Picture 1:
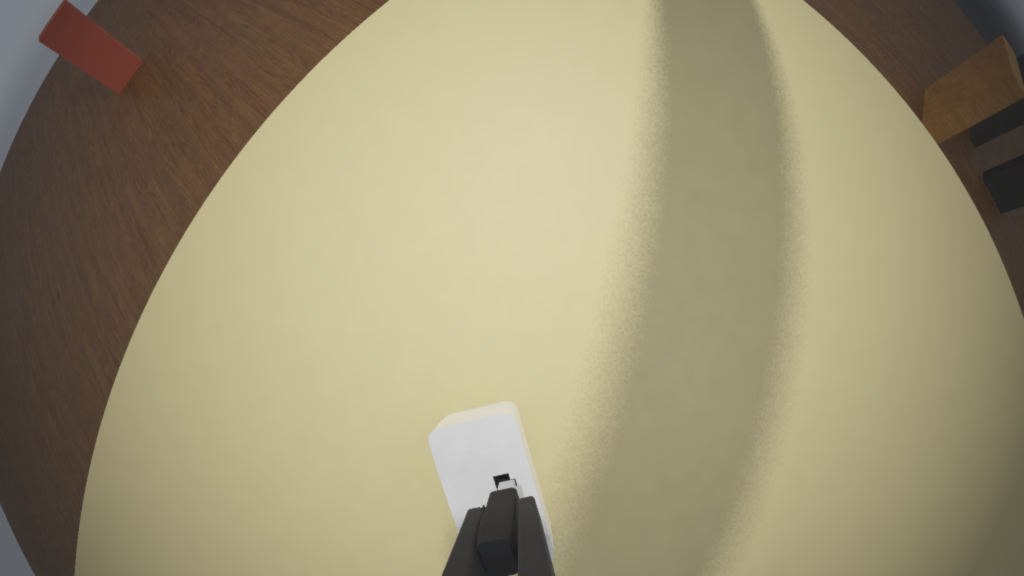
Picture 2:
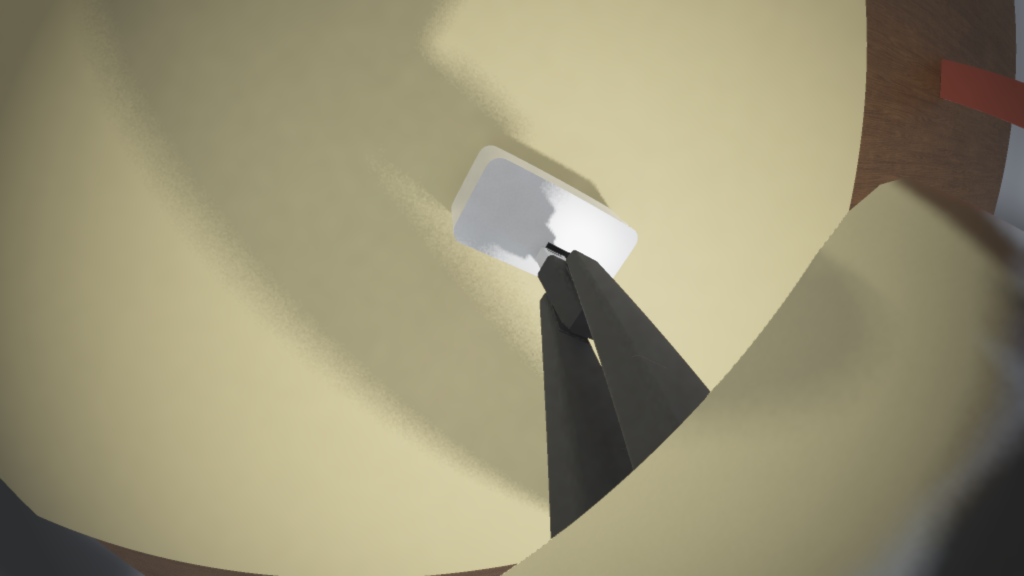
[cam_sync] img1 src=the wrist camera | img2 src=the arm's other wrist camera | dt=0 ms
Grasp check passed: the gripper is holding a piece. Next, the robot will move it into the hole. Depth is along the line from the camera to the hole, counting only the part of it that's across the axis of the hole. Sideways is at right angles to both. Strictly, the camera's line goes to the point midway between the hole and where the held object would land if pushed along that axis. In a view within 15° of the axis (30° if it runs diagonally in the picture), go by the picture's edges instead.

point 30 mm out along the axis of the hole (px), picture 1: (500, 516)
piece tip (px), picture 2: (549, 257)
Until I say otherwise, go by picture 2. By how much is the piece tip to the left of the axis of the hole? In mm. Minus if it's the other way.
3.1
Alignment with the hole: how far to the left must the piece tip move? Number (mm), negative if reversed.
-3.1
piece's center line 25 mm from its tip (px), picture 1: (505, 517)
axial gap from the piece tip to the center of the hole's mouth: 1.9 mm
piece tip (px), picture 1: (510, 492)
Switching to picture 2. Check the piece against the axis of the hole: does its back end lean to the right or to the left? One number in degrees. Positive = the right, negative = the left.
2
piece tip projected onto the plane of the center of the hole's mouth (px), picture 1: (510, 490)
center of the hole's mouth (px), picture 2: (555, 254)
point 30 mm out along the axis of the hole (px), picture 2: (576, 287)
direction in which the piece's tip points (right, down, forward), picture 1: [0.06, 0.10, 0.99]
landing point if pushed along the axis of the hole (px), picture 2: (548, 255)
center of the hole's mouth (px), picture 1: (504, 486)
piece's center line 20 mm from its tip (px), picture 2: (562, 277)
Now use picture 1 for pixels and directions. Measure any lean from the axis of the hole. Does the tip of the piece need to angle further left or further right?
Further left
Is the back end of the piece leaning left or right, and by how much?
Left, 2°
